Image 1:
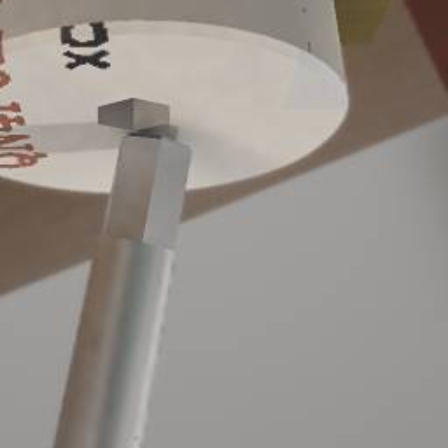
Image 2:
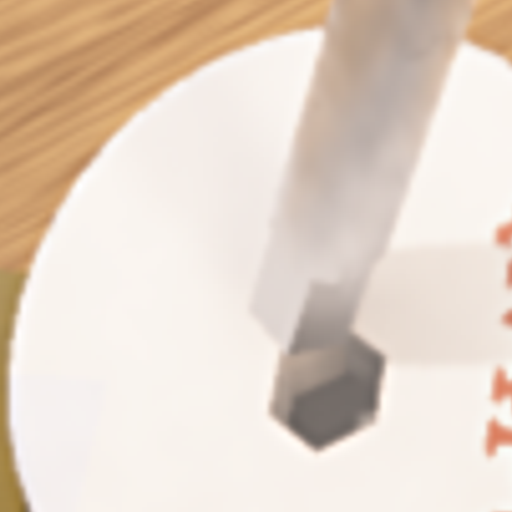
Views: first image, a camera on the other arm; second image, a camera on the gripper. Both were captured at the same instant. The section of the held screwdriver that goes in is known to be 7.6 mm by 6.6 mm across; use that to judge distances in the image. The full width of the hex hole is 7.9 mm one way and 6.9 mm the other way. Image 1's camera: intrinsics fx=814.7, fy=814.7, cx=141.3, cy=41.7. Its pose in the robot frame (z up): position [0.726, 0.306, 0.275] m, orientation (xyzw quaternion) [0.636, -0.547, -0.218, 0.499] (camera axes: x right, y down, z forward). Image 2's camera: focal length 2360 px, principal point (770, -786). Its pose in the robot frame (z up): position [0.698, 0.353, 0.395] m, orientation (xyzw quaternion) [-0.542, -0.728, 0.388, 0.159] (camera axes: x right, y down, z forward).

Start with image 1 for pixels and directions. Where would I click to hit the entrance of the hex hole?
(133, 115)
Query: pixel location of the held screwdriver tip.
(156, 142)
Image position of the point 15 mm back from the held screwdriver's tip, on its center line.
(126, 300)
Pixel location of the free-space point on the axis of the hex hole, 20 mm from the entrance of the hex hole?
(137, 341)
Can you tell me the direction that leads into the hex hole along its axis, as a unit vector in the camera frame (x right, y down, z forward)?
[-0.02, -0.88, 0.47]
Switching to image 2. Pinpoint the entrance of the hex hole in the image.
(327, 386)
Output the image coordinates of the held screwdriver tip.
(305, 302)
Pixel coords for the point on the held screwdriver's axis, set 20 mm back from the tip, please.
(360, 135)
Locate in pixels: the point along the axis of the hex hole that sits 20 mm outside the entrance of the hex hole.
(301, 263)
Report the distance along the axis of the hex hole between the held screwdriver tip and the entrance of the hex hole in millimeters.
1.0 mm
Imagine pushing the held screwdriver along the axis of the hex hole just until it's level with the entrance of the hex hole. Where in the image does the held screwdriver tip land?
(307, 308)
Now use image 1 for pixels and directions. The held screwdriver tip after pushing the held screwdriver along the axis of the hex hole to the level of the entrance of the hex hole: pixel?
(156, 133)
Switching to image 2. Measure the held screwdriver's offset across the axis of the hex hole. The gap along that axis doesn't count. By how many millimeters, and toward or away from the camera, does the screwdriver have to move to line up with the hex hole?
5.0 mm toward the camera.
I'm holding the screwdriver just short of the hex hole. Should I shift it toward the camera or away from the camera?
I should shift it toward the camera.
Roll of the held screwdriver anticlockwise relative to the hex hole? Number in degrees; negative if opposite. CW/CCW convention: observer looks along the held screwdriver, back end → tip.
-9
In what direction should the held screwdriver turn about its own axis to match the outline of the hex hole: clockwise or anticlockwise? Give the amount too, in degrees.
9° anticlockwise
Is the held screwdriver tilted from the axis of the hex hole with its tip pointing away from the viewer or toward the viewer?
Toward
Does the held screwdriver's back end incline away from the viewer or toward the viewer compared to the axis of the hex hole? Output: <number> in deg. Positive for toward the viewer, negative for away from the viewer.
-3
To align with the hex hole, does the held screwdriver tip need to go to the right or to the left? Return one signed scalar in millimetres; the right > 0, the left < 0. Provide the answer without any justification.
0.2
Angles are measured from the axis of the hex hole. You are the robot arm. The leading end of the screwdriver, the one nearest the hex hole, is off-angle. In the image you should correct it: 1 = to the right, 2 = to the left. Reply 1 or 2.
1
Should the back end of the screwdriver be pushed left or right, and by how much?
Left, 15°
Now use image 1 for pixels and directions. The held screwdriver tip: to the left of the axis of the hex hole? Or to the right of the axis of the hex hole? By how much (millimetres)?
2.1 mm right
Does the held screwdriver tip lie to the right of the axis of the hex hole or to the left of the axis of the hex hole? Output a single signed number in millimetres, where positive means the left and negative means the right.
-2.1
